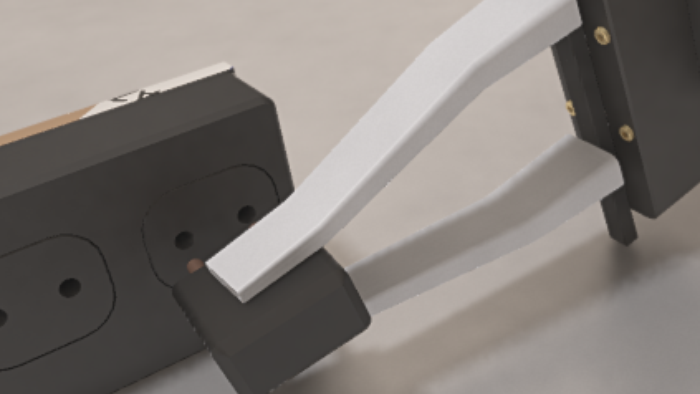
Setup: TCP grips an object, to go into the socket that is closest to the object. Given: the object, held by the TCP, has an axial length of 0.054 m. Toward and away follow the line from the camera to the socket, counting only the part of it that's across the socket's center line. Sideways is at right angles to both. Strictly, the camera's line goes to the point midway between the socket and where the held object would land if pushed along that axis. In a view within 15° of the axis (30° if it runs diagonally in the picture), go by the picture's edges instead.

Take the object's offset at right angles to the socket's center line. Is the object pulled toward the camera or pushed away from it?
pulled
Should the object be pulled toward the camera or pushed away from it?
pushed
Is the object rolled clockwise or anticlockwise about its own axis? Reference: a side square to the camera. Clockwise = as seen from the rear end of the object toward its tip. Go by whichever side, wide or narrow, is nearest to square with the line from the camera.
Clockwise
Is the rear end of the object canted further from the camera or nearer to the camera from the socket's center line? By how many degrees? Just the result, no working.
3 deg nearer
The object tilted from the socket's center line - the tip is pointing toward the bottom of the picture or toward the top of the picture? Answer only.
Up
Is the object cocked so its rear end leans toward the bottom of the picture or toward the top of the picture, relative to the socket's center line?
Down
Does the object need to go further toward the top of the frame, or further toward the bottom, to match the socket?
Further toward the top
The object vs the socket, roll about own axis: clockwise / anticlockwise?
Anticlockwise
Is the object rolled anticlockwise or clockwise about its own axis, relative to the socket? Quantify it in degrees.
13 deg anticlockwise
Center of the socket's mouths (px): (216, 227)
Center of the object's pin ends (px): (225, 246)
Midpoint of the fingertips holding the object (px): (246, 318)
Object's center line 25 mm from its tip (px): (257, 287)
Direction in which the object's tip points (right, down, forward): [-0.56, -0.43, 0.71]
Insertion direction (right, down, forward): [-0.65, -0.39, 0.65]
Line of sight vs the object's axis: 32 deg
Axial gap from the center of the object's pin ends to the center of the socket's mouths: 11.5 mm
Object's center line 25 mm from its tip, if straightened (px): (267, 283)
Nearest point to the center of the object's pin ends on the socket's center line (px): (234, 242)
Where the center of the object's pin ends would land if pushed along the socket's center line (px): (207, 231)
